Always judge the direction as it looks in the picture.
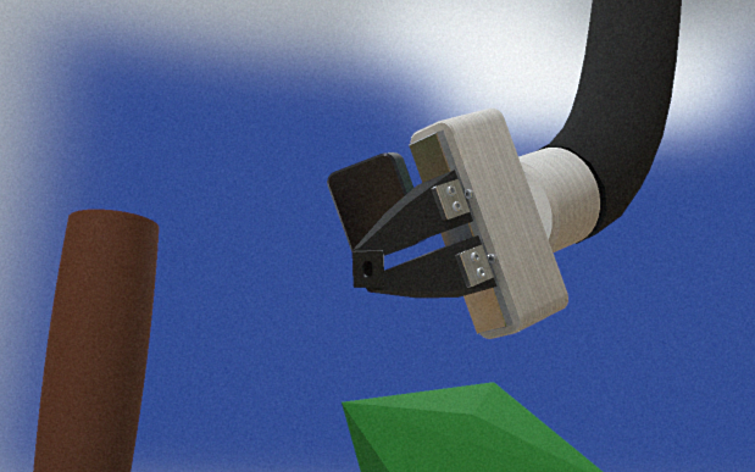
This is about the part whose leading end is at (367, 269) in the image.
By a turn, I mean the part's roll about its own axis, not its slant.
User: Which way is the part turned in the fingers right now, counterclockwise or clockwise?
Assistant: clockwise
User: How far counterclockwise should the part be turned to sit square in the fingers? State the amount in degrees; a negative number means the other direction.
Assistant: 18
